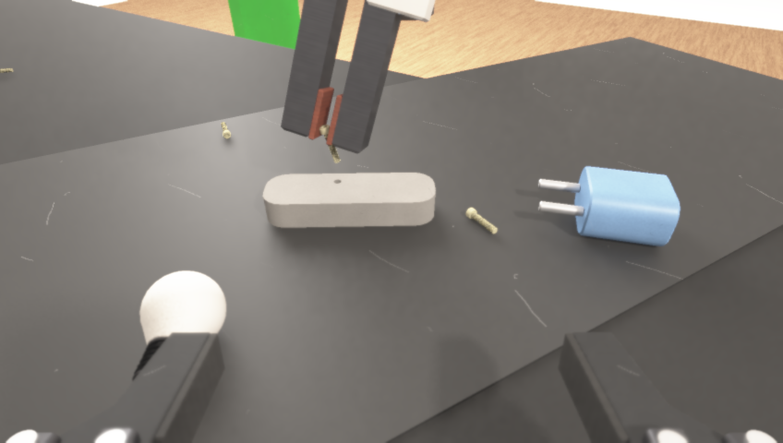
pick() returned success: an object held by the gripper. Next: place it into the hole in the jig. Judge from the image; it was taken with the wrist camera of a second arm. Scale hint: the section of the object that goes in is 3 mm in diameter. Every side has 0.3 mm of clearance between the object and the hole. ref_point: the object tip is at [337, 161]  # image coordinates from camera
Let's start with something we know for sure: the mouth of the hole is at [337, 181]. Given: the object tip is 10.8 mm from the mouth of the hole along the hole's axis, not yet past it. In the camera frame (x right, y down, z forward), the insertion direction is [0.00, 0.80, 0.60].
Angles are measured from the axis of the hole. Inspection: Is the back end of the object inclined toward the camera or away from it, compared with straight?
The back end is inclined 5° away from the camera.

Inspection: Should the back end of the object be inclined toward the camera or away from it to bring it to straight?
The back end should be inclined 5° toward the camera.

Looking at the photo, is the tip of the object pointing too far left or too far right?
It's pointing too far right.

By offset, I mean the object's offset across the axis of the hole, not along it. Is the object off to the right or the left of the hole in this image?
The right

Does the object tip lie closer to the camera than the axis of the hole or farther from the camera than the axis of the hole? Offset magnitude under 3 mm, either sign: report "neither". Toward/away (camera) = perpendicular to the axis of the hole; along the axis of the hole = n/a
neither

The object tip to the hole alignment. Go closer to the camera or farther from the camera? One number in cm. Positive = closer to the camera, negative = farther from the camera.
-0.03

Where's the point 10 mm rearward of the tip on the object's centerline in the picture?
[329, 141]

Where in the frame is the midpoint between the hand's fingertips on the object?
[325, 139]

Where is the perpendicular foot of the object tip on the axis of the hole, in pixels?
[335, 161]

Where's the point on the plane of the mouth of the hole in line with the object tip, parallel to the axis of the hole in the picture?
[339, 181]
